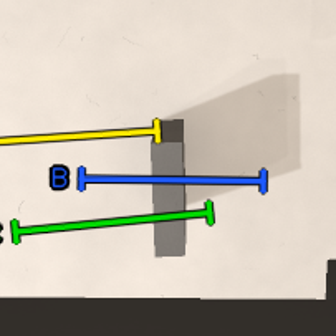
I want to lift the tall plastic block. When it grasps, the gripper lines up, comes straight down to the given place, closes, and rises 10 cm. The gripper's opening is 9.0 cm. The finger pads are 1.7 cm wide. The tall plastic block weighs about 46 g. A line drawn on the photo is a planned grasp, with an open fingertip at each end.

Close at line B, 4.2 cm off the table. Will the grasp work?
Yes
